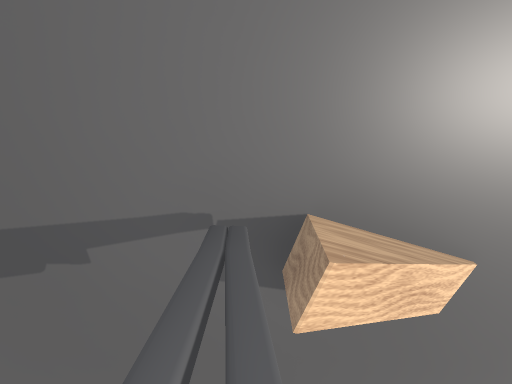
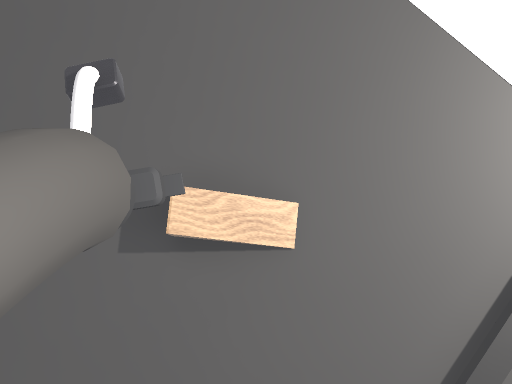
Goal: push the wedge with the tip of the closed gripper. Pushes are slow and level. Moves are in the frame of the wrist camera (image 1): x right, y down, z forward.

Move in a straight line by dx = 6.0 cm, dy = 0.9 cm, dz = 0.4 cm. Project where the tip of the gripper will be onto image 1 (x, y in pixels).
(341, 248)

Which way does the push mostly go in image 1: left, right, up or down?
right

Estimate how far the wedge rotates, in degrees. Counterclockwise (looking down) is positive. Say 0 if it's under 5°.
-13
